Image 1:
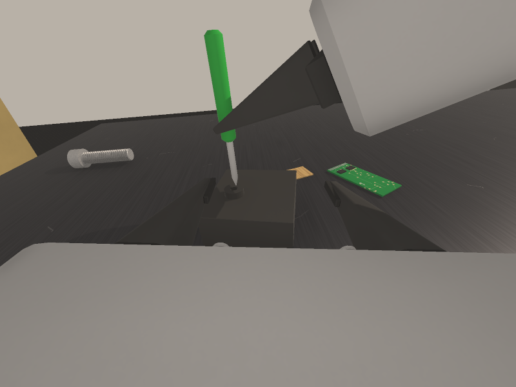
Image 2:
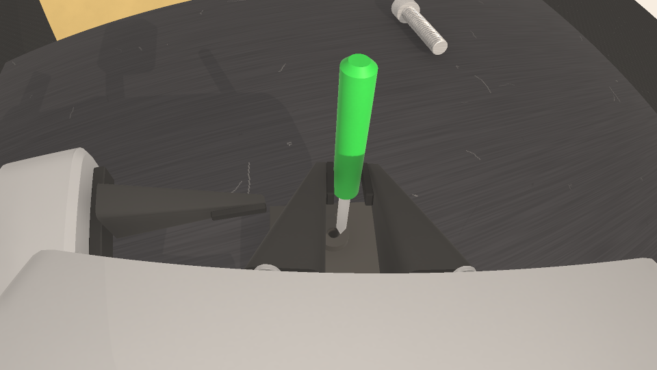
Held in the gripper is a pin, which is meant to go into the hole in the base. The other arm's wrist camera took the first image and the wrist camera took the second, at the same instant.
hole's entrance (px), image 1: (233, 188)
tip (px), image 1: (236, 185)
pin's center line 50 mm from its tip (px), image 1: (225, 117)
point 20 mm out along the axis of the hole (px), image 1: (230, 163)
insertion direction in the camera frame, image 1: [0.06, 0.84, 0.53]
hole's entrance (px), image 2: (333, 232)
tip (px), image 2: (340, 233)
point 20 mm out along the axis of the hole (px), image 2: (336, 210)
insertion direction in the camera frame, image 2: [-0.05, 0.56, 0.83]
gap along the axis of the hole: 1 mm
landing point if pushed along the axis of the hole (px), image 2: (340, 234)
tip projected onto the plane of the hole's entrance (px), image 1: (236, 186)

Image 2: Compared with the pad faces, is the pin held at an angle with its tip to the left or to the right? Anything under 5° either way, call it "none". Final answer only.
none

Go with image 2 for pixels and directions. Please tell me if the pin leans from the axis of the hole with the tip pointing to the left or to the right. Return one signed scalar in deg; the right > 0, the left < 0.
2
